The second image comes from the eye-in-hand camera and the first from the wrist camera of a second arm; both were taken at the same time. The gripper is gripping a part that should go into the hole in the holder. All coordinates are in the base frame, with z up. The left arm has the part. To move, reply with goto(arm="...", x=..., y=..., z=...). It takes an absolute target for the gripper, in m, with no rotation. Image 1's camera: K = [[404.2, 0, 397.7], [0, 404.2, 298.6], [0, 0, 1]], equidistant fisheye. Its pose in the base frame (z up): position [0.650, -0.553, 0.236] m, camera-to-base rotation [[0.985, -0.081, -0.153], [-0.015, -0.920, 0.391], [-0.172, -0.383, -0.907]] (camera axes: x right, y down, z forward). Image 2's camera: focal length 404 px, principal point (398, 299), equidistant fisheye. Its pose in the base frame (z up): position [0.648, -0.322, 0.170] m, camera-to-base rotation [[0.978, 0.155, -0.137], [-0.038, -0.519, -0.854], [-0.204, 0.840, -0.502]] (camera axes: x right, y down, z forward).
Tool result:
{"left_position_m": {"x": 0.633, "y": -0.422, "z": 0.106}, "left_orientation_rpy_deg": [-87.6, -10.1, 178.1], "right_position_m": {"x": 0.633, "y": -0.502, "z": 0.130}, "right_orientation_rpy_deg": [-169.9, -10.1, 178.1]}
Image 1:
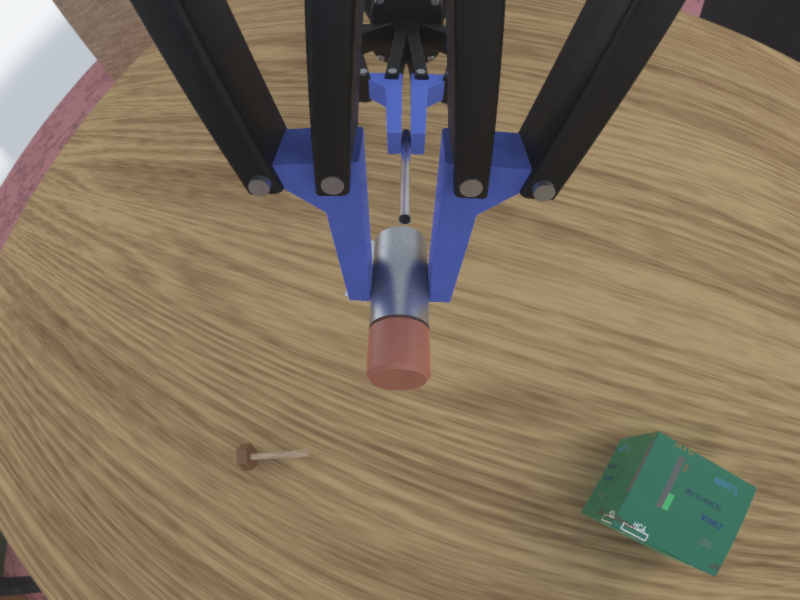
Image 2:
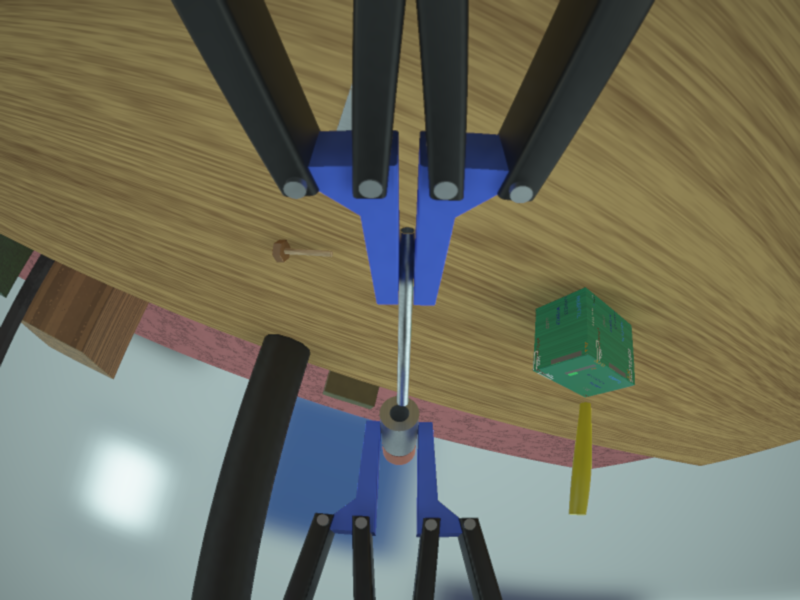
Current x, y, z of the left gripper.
{"x": 0.633, "y": -0.422, "z": 0.106}
